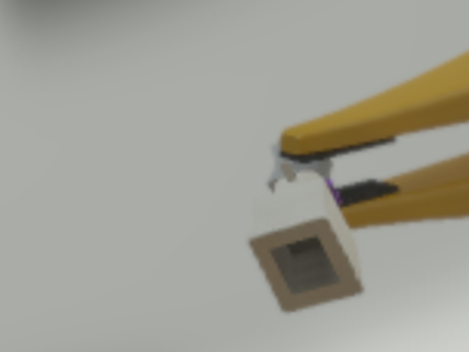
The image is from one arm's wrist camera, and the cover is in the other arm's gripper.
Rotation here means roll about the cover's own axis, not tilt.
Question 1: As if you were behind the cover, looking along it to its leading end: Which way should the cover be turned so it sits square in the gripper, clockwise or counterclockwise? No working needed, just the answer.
Counterclockwise

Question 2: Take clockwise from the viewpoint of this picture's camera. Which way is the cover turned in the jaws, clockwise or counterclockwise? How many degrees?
Counterclockwise, 23°
